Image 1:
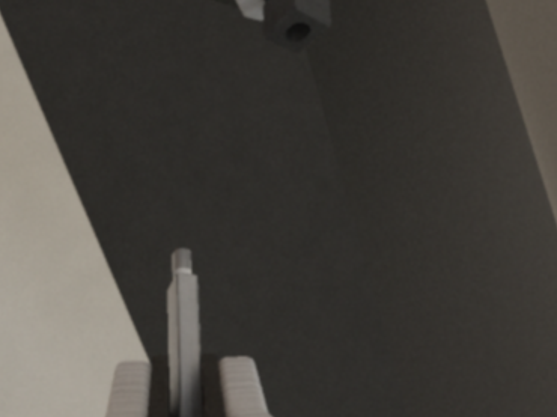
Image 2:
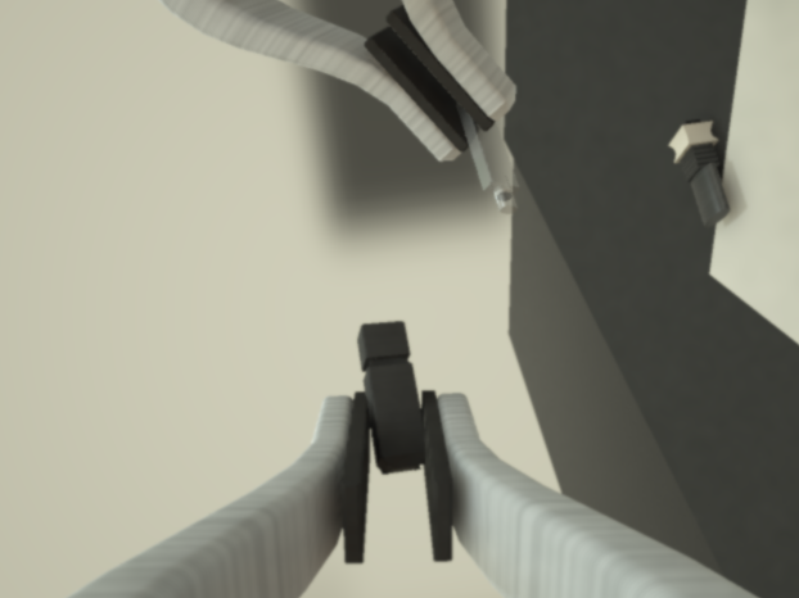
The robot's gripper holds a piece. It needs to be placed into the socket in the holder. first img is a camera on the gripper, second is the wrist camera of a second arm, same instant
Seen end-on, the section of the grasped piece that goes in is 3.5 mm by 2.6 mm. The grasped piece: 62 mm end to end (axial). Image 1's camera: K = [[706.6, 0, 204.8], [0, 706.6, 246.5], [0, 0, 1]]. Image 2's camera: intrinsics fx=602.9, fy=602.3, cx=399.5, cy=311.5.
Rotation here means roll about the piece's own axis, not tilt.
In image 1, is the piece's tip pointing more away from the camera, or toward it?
away
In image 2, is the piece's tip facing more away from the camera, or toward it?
toward
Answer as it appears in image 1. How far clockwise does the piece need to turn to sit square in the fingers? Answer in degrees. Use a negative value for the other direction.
-13.0
